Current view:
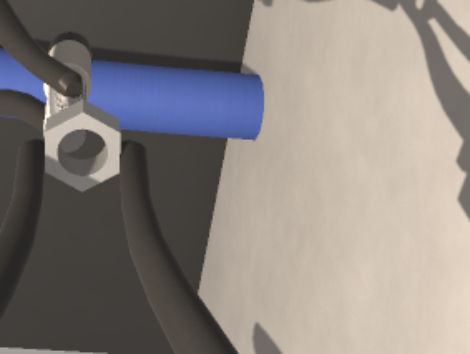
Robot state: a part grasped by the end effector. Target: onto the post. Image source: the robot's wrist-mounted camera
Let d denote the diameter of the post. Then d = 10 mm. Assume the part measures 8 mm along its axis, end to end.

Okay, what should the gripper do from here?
Move the part 4.2 mm to the left. Then guide it straight on.
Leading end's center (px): (82, 137)
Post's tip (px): (64, 134)
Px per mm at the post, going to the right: 4.4
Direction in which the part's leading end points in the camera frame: [0.01, -0.30, 0.95]
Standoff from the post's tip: 2.2 mm
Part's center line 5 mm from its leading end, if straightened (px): (82, 146)
